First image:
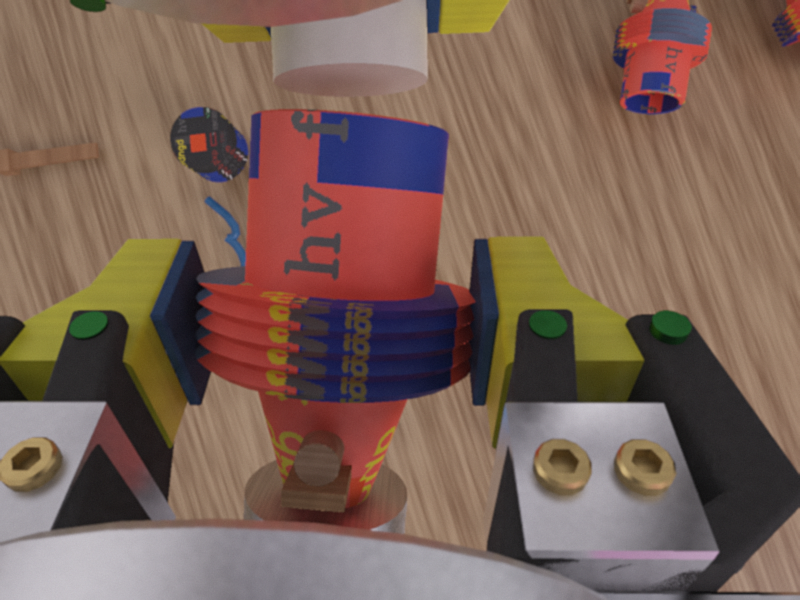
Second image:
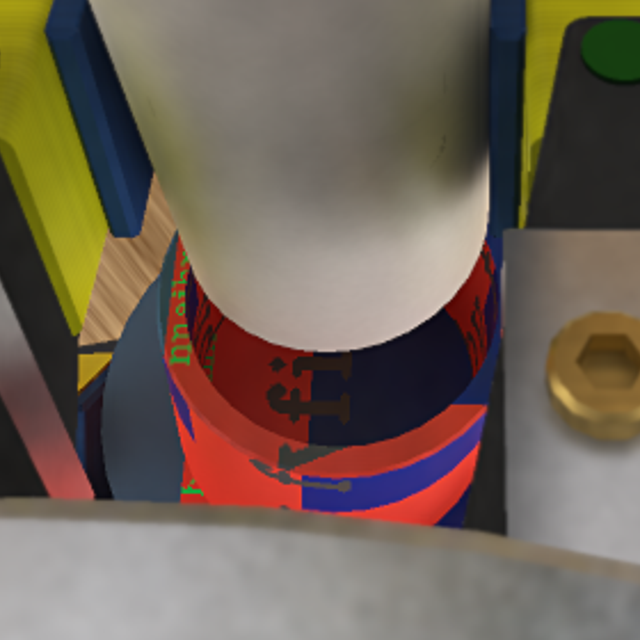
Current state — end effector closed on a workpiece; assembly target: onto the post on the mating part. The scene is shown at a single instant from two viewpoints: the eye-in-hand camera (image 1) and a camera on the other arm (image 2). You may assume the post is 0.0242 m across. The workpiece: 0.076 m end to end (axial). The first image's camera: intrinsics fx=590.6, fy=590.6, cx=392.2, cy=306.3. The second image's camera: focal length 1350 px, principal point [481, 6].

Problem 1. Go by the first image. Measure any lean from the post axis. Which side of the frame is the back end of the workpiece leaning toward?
Left
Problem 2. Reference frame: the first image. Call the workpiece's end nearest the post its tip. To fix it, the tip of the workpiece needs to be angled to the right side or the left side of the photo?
It needs to be angled to the left side.
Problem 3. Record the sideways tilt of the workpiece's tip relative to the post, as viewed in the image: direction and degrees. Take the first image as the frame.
Right, 6°
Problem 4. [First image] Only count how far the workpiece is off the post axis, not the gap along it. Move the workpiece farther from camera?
Yes
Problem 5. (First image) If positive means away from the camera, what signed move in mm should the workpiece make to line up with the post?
+4 mm
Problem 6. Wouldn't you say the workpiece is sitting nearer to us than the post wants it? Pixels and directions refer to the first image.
Yes
